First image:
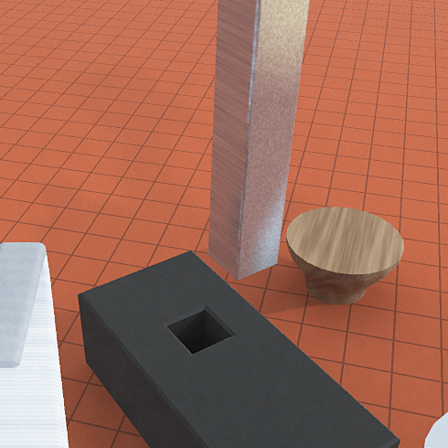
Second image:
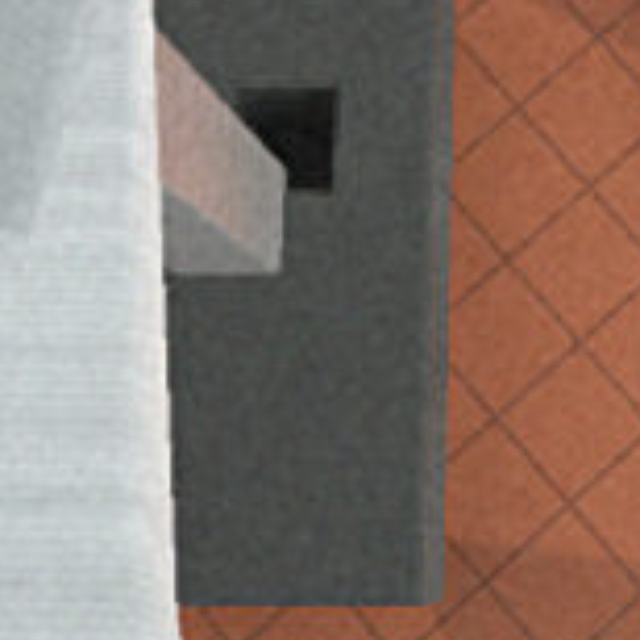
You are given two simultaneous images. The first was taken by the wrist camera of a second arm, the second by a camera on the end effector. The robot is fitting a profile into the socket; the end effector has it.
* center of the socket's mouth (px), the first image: [199, 329]
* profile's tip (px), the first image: [242, 258]
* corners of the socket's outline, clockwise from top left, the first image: [166, 324], [205, 307], [232, 333], [192, 352]
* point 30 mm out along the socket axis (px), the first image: [202, 221]
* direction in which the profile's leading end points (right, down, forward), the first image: [0.01, 0.76, 0.65]
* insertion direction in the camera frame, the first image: [0.01, 0.76, 0.65]
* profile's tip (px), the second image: [227, 219]
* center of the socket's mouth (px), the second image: [280, 137]
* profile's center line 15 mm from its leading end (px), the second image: [193, 191]
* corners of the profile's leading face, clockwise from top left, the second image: [174, 164], [284, 164], [280, 274], [169, 274]
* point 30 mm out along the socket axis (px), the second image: [226, 74]
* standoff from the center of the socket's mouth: 28.9 mm
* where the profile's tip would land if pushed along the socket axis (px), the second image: [280, 261]
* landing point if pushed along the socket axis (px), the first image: [233, 362]

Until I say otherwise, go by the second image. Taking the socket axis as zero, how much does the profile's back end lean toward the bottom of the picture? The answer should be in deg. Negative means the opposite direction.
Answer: 0.0

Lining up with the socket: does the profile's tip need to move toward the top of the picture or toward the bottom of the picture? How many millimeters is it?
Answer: 13.1 mm up
